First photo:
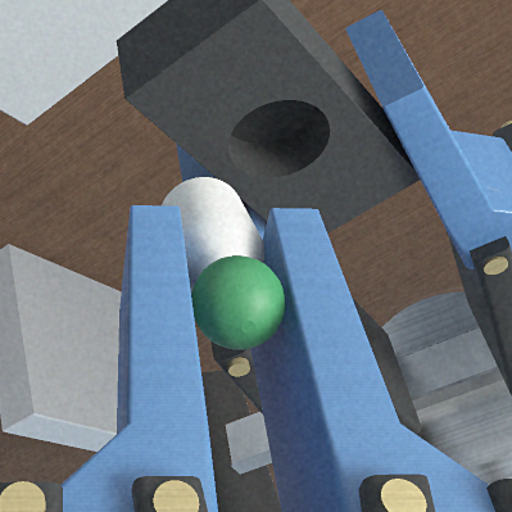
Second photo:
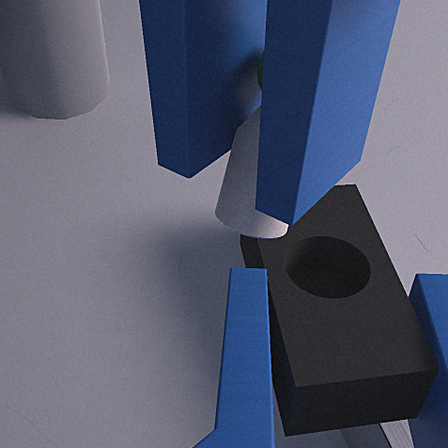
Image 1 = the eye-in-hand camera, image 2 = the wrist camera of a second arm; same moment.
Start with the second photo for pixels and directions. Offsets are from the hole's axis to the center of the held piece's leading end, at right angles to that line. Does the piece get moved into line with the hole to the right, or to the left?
right

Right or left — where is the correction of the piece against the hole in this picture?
Right

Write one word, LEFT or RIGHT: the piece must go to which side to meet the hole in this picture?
RIGHT

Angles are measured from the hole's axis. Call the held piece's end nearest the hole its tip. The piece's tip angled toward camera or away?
toward

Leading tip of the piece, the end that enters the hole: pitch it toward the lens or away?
Away

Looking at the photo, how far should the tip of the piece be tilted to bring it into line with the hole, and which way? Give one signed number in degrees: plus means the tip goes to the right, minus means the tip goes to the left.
9°

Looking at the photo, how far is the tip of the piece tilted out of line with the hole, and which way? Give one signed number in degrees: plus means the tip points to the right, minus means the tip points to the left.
-9°
